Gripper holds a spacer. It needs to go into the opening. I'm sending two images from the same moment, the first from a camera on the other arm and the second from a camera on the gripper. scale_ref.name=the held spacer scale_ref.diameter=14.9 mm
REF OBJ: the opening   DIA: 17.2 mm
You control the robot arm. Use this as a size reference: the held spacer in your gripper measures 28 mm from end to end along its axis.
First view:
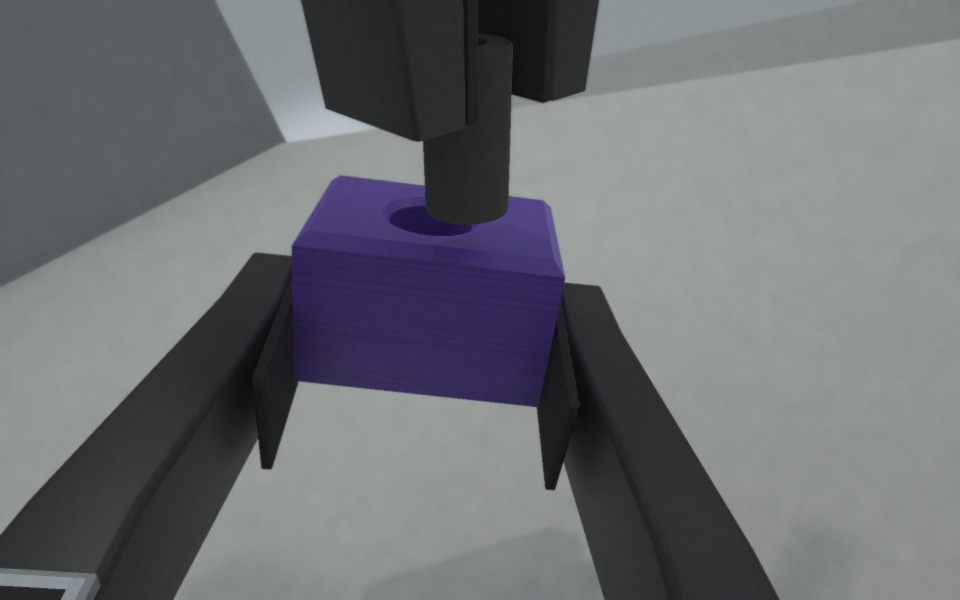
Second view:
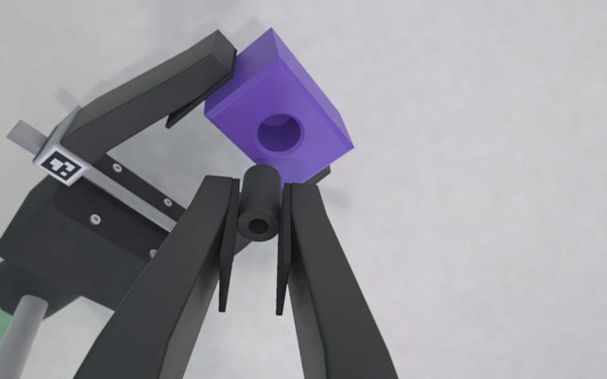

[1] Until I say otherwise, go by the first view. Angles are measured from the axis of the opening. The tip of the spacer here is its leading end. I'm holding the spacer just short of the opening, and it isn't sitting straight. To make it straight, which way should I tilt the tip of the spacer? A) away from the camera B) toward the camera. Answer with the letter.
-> B
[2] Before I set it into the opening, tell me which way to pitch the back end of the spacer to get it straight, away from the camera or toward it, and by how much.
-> Away from the camera by 3°
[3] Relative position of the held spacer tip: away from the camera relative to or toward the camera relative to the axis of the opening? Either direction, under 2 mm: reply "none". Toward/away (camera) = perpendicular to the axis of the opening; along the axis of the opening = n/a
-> Toward
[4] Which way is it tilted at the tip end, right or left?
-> right
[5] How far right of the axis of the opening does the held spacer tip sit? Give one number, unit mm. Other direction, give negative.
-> +7
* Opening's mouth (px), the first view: x=431, y=215
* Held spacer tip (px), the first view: x=467, y=206
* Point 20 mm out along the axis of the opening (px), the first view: x=440, y=118
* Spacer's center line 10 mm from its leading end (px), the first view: x=466, y=153
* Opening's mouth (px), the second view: x=279, y=135
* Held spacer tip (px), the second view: x=262, y=180
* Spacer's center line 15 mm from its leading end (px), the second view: x=260, y=203
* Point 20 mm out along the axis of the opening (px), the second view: x=285, y=164
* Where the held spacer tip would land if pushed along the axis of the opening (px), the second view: x=260, y=167
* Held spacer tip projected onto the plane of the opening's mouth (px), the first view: x=461, y=250
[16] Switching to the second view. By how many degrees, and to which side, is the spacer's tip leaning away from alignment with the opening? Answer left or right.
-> 6 degrees, right
